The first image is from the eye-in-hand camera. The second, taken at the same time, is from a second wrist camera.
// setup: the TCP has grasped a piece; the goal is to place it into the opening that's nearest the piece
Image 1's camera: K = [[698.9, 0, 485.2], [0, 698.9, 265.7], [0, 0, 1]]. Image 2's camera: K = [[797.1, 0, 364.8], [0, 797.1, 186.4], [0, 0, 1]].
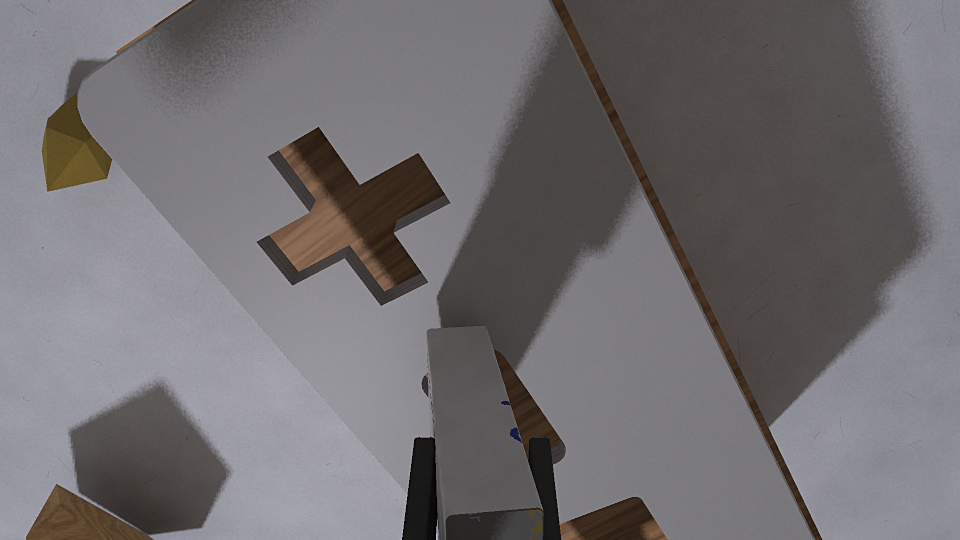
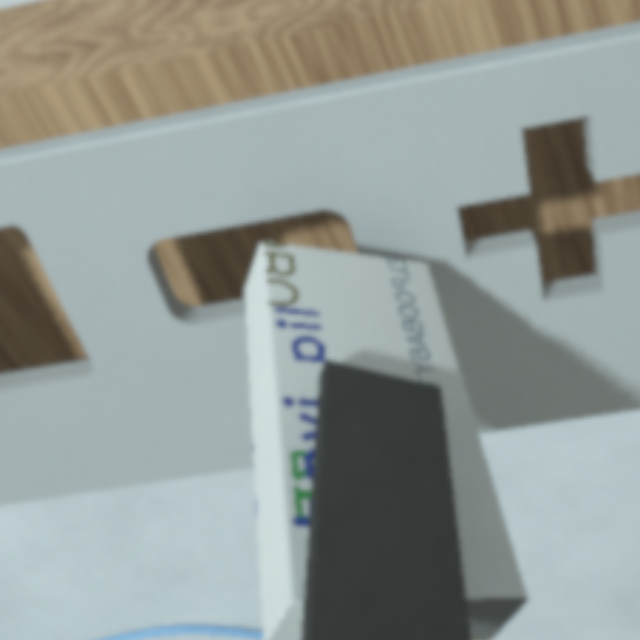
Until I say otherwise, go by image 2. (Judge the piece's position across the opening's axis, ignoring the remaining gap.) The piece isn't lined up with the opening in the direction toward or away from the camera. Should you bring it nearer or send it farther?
Farther
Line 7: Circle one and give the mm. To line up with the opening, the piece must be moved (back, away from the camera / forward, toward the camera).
Back, away from the camera, 5.3 mm
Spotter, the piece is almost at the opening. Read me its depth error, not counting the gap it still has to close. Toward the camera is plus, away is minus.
+5.3 mm
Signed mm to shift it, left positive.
13.2 mm
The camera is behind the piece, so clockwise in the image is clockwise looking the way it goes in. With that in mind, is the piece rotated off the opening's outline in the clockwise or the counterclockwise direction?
It's rotated off in the clockwise direction.
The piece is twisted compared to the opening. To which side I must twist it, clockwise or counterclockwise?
Counterclockwise
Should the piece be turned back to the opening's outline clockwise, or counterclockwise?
counterclockwise
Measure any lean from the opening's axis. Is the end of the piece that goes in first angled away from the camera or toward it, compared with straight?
toward
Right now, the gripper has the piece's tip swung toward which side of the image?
Left
